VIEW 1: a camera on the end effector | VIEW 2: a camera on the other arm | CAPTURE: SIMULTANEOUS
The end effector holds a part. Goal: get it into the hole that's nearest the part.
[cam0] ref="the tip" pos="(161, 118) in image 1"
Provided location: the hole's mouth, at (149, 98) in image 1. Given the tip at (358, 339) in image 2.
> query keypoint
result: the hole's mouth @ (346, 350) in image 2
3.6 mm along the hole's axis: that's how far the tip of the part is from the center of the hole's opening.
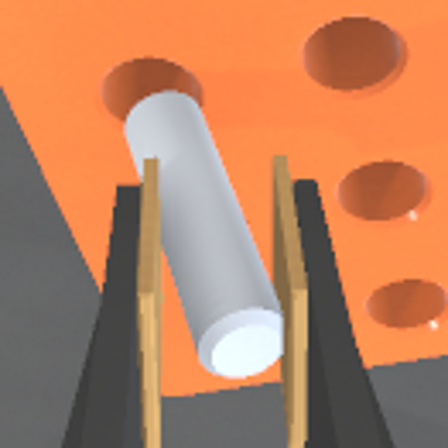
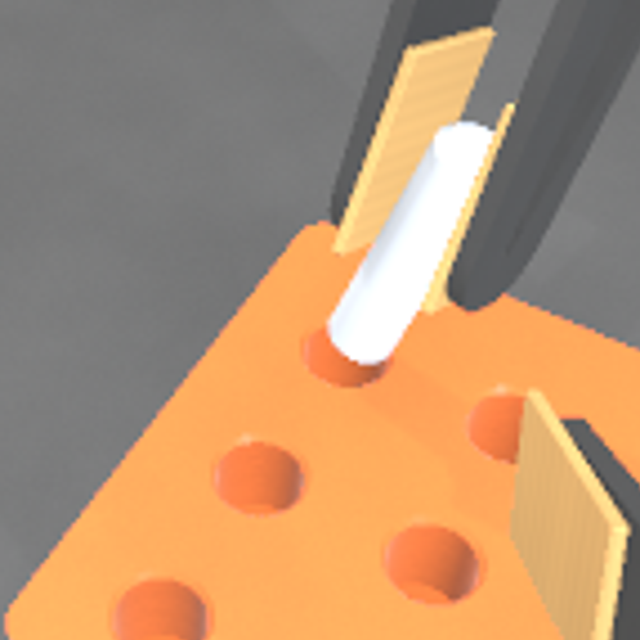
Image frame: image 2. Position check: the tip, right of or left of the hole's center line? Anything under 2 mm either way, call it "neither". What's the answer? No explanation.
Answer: neither
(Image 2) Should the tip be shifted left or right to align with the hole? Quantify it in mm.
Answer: left, 1 mm
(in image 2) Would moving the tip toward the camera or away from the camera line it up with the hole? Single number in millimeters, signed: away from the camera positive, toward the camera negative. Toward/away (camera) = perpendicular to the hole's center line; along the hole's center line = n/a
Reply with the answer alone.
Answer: 1
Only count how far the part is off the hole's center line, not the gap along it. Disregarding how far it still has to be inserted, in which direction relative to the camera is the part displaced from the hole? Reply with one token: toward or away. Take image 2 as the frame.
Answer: toward
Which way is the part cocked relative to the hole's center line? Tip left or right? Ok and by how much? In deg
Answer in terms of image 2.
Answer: left, 15 degrees
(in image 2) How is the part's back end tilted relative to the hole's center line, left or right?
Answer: right
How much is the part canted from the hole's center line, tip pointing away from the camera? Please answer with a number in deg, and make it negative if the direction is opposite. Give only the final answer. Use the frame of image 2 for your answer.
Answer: 1
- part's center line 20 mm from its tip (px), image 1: (201, 227)
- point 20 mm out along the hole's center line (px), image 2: (361, 250)
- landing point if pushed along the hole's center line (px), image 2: (355, 356)
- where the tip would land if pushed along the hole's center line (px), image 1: (161, 97)
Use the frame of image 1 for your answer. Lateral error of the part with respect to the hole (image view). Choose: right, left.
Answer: Right
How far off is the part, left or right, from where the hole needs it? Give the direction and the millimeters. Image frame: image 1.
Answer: 2 mm right
